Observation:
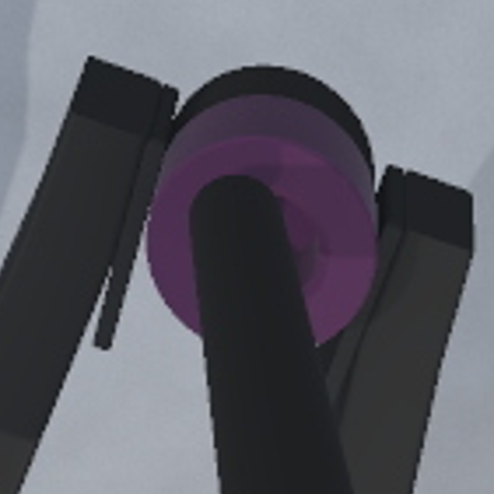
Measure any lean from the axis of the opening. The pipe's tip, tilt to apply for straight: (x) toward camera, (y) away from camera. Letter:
x

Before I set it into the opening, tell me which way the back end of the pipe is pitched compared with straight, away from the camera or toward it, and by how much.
Toward the camera by 5°

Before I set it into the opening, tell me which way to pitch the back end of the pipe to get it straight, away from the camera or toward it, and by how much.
Away from the camera by 5°

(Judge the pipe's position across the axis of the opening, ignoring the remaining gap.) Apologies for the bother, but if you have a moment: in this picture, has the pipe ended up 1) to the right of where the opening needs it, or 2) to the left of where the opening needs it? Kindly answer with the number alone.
2

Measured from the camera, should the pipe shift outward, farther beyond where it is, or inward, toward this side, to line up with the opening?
Outward

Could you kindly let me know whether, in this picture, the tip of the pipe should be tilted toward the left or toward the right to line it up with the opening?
The tip should be tilted toward the right.
